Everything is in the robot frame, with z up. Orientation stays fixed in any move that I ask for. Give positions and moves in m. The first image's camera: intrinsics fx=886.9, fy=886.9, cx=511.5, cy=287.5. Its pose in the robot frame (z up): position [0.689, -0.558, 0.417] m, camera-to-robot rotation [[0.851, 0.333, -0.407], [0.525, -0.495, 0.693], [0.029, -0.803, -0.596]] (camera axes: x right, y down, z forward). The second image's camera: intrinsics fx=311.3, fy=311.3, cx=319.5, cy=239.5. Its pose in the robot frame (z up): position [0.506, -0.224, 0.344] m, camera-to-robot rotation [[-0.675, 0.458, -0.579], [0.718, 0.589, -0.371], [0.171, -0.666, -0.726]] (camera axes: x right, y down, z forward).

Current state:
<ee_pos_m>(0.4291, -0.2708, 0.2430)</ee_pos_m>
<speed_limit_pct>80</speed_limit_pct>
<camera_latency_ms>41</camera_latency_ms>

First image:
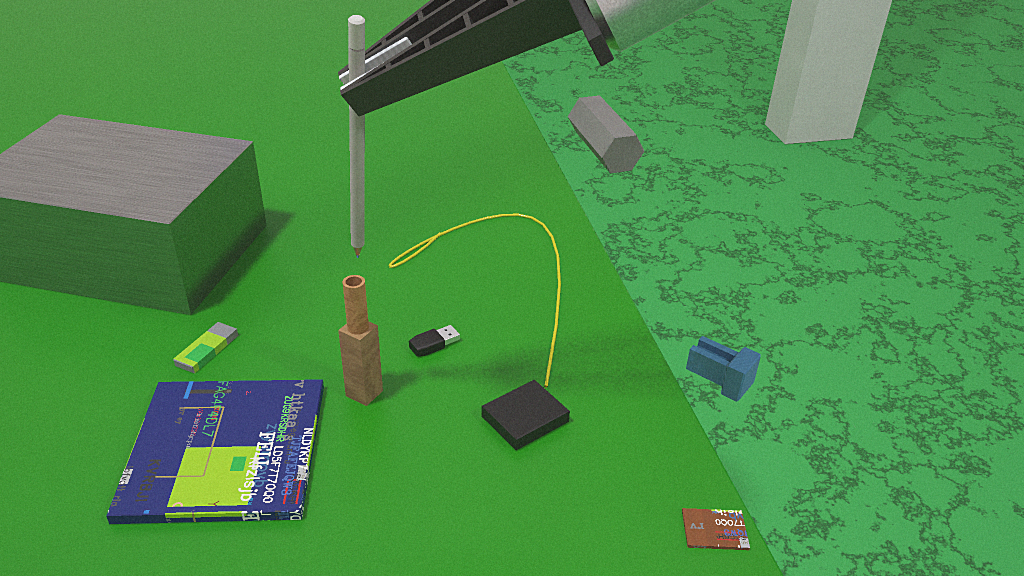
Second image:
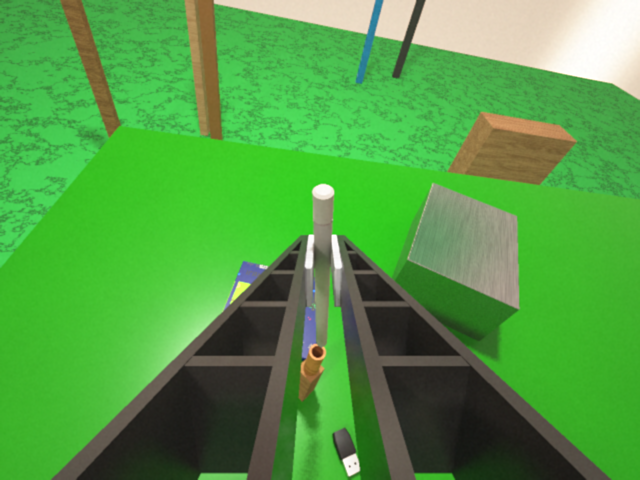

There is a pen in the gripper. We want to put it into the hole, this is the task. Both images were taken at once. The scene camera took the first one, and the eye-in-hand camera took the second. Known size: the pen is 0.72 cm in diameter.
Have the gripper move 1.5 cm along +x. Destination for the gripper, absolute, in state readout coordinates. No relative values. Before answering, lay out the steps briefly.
Now at (0.4291, -0.2708, 0.2430)
Move by (0.0150, 0.0000, 0.0000)
x: 0.4291 + 0.0150 = 0.4441
y: -0.2708 + 0.0000 = -0.2708
z: 0.2430 + 0.0000 = 0.2430
Answer: (0.4441, -0.2708, 0.2430)
